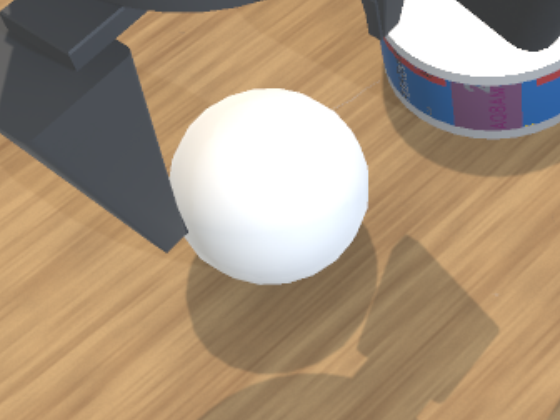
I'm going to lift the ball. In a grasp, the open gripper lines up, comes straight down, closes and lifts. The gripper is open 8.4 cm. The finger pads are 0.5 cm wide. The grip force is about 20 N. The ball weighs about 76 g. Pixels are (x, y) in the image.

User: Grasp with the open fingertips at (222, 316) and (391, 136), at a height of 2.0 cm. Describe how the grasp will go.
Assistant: It's held firmly, and lifts cleanly.
